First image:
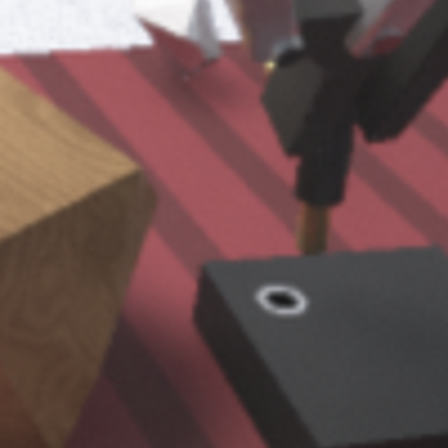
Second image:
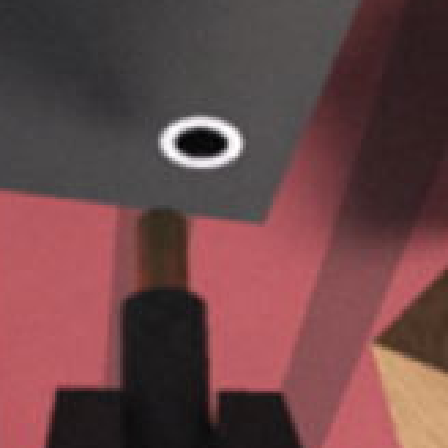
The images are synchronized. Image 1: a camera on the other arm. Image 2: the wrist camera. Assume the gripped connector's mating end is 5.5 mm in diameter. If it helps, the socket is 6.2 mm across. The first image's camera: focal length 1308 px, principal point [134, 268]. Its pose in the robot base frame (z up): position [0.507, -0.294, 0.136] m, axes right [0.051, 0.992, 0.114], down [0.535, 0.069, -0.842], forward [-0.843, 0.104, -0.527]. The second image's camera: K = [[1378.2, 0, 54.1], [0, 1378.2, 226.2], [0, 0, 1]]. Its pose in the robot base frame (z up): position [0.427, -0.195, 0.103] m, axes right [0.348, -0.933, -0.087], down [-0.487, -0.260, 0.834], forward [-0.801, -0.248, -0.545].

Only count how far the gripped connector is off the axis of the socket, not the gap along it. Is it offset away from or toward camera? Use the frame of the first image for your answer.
Away
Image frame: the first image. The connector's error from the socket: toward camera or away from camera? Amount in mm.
Away from camera, 2.5 mm.
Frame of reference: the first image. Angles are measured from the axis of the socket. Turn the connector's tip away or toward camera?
toward
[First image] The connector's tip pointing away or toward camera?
away
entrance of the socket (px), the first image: [281, 300]
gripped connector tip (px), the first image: [310, 249]
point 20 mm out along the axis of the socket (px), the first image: [302, 201]
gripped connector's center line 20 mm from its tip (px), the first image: [326, 147]
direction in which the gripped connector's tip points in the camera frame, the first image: [-0.06, 0.83, 0.56]
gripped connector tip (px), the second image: [161, 217]
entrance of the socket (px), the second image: [201, 142]
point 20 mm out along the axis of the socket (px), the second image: [195, 304]
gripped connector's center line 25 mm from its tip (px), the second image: [166, 438]
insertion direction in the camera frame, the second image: [0.09, -0.83, 0.55]
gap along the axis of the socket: 9.7 mm
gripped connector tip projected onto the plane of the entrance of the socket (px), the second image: [165, 142]
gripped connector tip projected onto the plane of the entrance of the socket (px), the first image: [299, 296]
